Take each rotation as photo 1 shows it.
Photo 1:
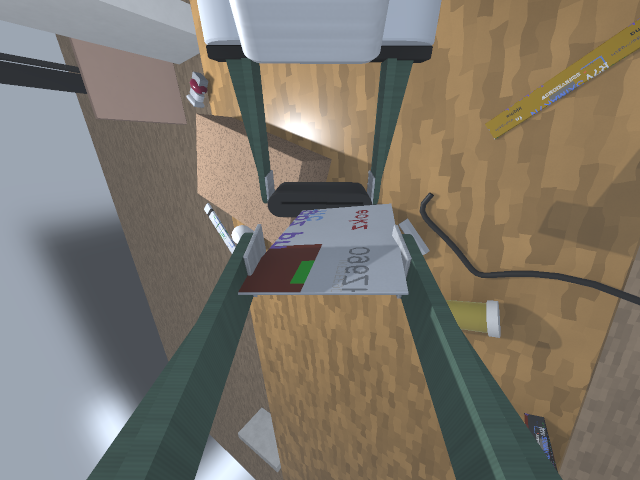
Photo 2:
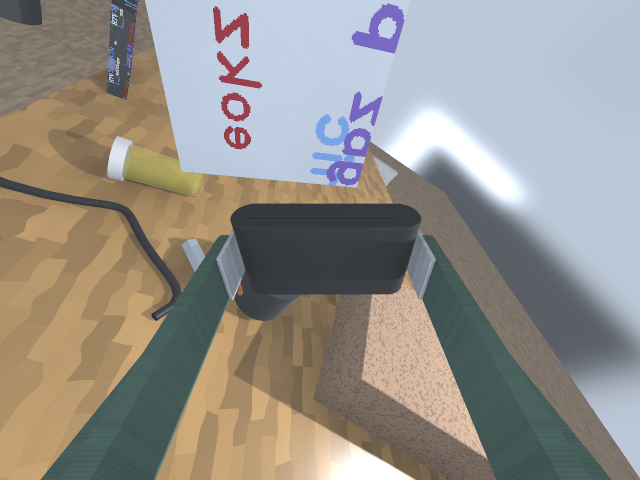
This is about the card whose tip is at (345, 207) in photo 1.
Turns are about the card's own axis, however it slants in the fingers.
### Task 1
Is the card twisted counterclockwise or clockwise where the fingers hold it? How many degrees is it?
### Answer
Counterclockwise, 8°

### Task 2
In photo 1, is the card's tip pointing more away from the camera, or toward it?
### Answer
Away

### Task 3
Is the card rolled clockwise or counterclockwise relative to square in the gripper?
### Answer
Counterclockwise
